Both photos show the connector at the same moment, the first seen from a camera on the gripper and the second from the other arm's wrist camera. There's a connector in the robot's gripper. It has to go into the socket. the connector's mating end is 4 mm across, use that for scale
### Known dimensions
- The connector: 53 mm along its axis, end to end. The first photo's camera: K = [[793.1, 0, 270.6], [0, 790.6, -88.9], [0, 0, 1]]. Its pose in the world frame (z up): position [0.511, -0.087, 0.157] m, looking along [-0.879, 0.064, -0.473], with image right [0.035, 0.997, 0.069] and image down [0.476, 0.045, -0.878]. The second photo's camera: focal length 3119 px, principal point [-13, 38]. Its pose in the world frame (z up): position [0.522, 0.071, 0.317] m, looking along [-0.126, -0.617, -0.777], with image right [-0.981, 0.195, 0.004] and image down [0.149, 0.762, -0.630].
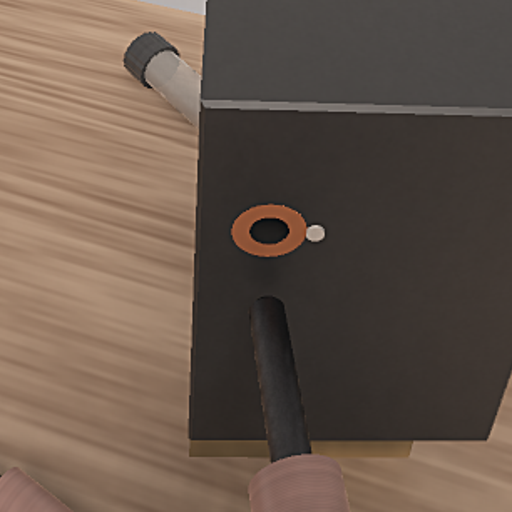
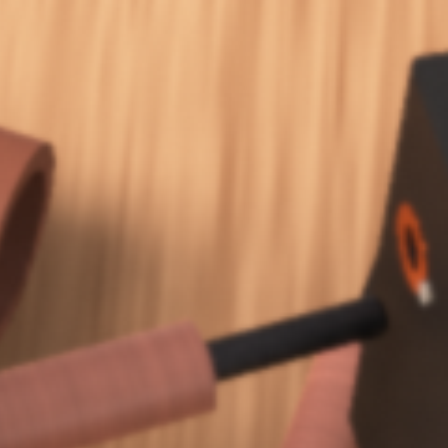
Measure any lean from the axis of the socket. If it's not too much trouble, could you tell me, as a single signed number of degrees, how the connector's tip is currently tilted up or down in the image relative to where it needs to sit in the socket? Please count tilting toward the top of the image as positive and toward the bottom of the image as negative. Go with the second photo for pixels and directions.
+6.1°
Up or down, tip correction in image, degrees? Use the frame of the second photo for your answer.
Down 6.1°
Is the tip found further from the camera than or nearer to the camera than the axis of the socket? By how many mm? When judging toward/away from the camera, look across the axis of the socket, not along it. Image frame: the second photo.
8.1 mm further
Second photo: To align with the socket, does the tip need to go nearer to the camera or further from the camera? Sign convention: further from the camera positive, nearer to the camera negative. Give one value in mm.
-8.1
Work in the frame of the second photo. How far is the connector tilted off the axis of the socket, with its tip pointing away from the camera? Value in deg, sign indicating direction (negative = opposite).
+3.7
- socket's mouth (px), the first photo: [269, 230]
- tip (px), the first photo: [265, 303]
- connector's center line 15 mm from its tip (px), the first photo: [289, 446]
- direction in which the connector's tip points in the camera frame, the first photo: [-0.16, -0.48, 0.86]
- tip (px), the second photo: [382, 313]
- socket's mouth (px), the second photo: [411, 248]
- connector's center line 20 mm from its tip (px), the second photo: [179, 371]
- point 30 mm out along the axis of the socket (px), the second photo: [86, 301]
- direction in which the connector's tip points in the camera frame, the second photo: [0.95, -0.24, 0.20]
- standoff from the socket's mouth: 1.8 mm
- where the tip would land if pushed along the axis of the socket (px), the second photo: [400, 310]
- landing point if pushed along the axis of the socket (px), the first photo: [265, 289]
